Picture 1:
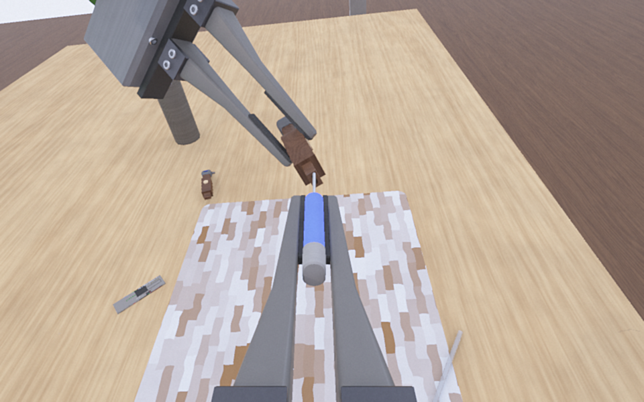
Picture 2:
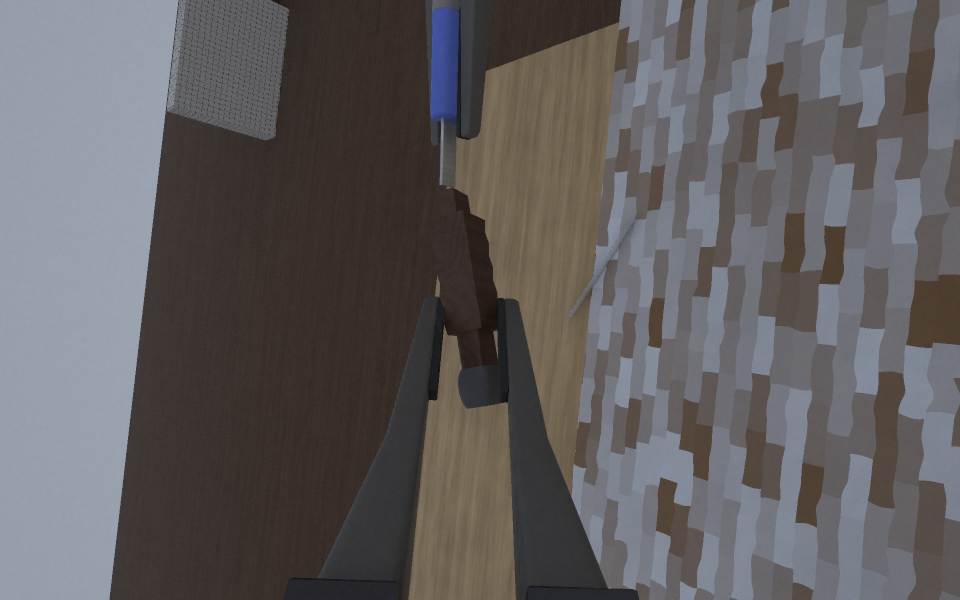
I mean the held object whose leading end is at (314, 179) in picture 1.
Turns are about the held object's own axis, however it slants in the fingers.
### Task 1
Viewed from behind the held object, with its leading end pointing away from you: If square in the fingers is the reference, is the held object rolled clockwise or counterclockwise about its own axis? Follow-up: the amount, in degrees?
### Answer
counterclockwise, 29°
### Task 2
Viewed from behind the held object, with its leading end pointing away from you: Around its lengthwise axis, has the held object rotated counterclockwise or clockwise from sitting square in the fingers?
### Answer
counterclockwise
